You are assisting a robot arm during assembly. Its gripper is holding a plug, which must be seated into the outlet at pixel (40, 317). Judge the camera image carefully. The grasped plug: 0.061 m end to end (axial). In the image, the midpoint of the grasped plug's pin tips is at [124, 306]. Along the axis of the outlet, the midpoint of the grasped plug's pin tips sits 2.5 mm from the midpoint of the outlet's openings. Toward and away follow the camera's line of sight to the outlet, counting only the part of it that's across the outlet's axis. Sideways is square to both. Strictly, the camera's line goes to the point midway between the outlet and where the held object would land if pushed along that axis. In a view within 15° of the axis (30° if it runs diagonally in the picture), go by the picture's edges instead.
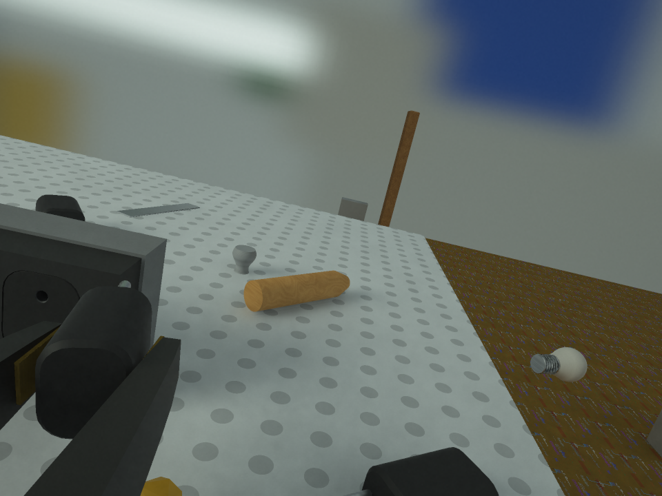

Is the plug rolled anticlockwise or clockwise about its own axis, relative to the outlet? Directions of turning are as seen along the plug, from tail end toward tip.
anticlockwise

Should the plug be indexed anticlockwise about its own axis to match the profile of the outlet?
no

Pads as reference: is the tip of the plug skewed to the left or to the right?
left

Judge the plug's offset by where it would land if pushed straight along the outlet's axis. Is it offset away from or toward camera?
Toward

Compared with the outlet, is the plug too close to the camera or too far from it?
Too close

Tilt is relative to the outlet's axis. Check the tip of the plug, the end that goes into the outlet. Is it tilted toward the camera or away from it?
Away from it

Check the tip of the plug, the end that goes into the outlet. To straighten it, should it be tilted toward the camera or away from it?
Toward the camera
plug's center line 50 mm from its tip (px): [93, 372]
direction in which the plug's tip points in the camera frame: [-0.23, -0.28, 0.93]
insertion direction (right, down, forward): [0.00, -0.29, 0.96]
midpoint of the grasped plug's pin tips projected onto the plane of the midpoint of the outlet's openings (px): [127, 304]
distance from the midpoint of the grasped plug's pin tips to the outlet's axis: 37.3 mm
